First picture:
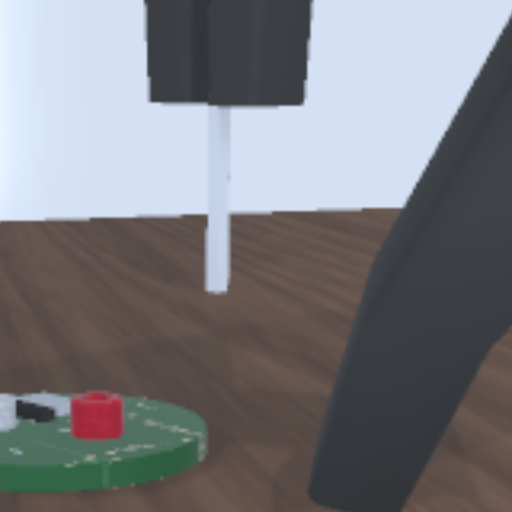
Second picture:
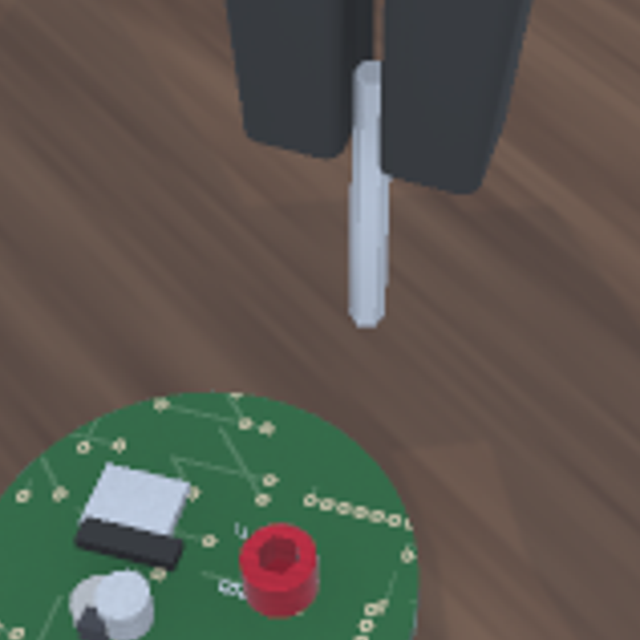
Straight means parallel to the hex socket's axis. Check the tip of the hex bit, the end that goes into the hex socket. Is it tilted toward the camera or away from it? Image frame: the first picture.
Away from it
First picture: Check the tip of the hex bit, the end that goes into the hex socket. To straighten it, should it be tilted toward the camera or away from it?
Toward the camera
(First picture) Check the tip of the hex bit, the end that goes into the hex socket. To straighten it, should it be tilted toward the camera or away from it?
Toward the camera
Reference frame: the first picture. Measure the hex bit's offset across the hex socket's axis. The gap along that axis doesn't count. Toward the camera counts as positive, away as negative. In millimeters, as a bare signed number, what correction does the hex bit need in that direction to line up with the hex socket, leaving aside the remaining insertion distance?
11.5
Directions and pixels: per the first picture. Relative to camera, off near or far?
Far
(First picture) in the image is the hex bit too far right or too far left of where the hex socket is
too far right
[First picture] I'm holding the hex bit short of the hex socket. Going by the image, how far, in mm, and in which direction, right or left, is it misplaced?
16.8 mm, right
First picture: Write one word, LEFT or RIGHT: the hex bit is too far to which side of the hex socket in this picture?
RIGHT
